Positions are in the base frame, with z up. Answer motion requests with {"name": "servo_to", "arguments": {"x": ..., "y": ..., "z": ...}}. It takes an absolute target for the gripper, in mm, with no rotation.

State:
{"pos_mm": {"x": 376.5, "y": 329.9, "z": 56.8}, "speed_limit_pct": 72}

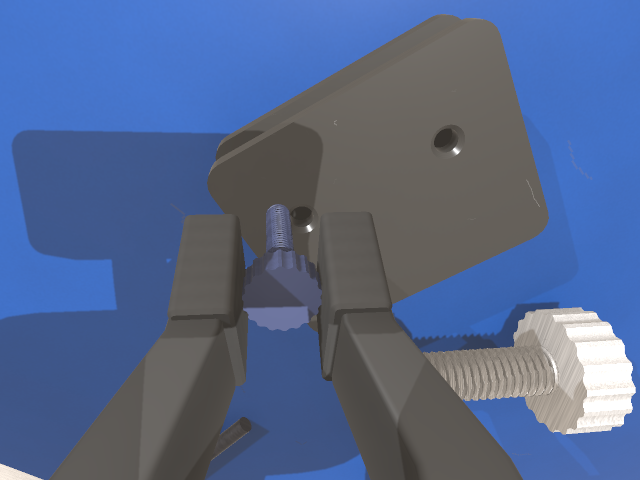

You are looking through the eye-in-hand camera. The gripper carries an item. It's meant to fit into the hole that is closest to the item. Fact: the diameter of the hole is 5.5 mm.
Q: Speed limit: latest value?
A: 72%
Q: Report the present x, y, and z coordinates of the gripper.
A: {"x": 376.5, "y": 329.9, "z": 56.8}
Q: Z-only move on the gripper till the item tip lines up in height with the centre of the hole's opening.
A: {"name": "servo_to", "arguments": {"x": 376.5, "y": 329.9, "z": 47.0}}
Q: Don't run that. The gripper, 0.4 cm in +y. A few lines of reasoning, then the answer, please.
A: Now at {"x": 376.5, "y": 329.9, "z": 56.8}
Move by {"x": 0.0, "y": 4.0, "z": 0.0}
x: 376.5 + 0.0 = 376.5
y: 329.9 + 4.0 = 333.9
z: 56.8 + 0.0 = 56.8
Answer: {"name": "servo_to", "arguments": {"x": 376.5, "y": 333.9, "z": 56.8}}
